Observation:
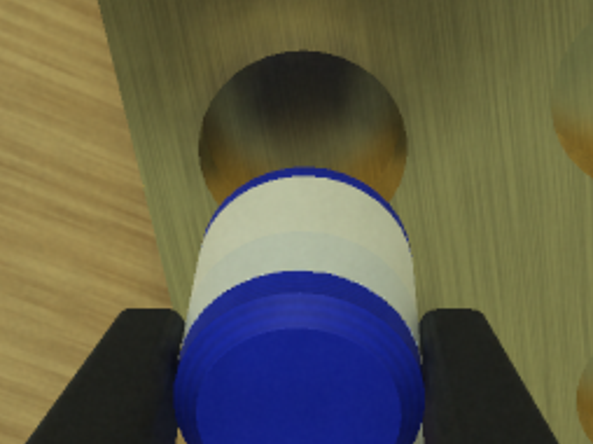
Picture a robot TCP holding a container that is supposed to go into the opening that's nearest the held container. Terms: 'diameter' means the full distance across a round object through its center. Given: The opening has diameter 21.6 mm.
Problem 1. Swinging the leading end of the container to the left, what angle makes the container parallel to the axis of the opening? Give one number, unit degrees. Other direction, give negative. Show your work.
Leading end at (306, 254)
20 mm back along its center line: (301, 361)
If it were straight, that would be at (311, 361)
The difference has a component of 10.0 px to the left
At about 11.79 px/mm, that's 10.0 / 11.79 = 0.8 mm
Its back end leans asin(0.8 / 20) = 2° that way, so its leading end points to the right
So: 2

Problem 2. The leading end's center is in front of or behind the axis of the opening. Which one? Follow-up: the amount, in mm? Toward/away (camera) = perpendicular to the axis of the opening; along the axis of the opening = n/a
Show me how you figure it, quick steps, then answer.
Leading end at (306, 254), opening at (303, 151)
Gap along the axis ≈ 12.3 mm
Pushed straight in, it lands at (304, 201)
Its miss has a component of 50.7 px away from the viewer
Scale that way ≈ 8.81 px/mm
Offset = 50.7 / 8.81 = 5.8 mm
So: behind, 5.8 mm

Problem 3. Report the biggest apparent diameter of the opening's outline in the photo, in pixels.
209 px

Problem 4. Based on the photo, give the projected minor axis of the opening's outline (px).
193 px

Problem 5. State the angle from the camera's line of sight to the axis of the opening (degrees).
23°

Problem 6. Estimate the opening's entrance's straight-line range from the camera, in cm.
14.3 cm

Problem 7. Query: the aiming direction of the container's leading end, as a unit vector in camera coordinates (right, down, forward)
[-0.01, -0.48, 0.88]

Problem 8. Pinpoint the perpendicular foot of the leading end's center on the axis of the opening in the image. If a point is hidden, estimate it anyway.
(305, 200)

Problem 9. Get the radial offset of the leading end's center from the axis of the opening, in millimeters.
5.8 mm
